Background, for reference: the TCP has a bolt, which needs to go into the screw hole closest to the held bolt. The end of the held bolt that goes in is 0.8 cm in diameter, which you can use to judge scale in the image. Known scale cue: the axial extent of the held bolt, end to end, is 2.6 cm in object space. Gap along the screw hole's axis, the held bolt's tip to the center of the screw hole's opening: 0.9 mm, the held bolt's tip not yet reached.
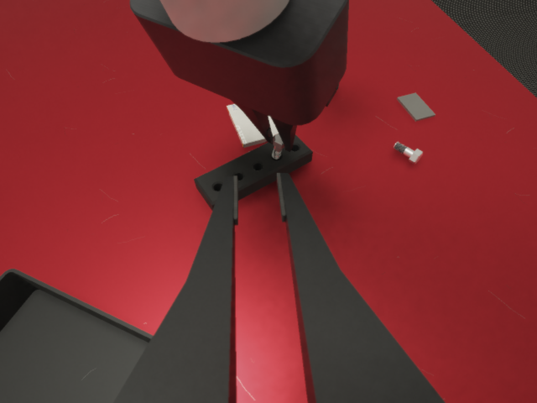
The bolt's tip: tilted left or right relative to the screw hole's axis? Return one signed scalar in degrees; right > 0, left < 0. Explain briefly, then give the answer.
Tip at (275, 155)
20 mm back along its center line: (279, 142)
If it were straight, that would be at (275, 140)
The difference has a component of 4.0 px right
At about 1.11 px/mm, that's 4.0 / 1.11 = 3.6 mm
Its top leans asin(3.6 / 20) = 10° that way, so its tip points left
Final answer: -10
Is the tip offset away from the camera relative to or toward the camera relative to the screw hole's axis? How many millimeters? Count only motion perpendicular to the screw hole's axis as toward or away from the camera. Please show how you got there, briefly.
Tip at (275, 155), screw hole at (276, 156)
Gap along the axis ≈ 0.9 mm
Pushed straight in, it lands at (275, 156)
Its miss has a component of 0.3 px toward the camera
Scale that way ≈ 0.79 px/mm
Offset = 0.3 / 0.79 = 0.4 mm
Final answer: 0.4 mm toward
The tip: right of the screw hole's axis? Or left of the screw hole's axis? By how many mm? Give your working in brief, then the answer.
Tip at (275, 155), screw hole at (276, 156)
Gap along the axis ≈ 0.9 mm
Pushed straight in, it lands at (275, 156)
Its miss has a component of 0.8 px left
Scale that way ≈ 1.05 px/mm
Offset = 0.8 / 1.05 = 0.8 mm
Final answer: 0.8 mm left
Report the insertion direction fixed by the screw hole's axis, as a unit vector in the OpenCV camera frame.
[0.01, 0.57, 0.82]
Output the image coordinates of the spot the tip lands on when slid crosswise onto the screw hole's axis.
(276, 155)
